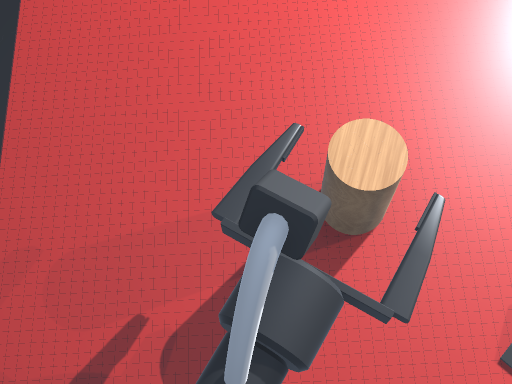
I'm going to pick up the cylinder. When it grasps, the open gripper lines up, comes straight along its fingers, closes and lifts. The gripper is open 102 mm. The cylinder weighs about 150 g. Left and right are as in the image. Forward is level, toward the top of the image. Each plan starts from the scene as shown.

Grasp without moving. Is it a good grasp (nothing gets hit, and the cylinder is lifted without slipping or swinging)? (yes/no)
yes

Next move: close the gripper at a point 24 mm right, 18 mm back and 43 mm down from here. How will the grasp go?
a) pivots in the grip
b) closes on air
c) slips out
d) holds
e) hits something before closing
e

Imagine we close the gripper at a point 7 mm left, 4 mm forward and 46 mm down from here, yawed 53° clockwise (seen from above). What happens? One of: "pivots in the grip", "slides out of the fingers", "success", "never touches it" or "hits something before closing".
success

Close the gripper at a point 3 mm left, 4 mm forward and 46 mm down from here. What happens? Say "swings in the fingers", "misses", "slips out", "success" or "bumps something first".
success

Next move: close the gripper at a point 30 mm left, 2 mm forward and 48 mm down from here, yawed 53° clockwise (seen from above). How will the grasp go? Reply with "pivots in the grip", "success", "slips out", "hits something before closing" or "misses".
misses

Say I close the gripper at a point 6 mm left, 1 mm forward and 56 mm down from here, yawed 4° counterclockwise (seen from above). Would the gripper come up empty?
No.

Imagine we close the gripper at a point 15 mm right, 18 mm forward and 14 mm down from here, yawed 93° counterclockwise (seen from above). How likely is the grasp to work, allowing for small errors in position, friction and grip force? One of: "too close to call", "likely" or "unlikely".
too close to call

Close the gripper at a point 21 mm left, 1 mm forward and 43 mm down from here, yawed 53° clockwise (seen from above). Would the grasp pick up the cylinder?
No
